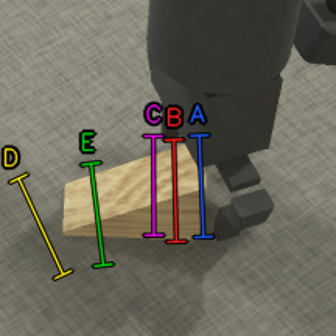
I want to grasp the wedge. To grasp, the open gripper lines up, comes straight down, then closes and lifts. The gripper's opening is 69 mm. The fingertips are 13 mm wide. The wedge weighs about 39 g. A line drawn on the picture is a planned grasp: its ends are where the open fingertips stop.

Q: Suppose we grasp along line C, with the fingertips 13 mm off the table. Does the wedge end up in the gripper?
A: Yes.
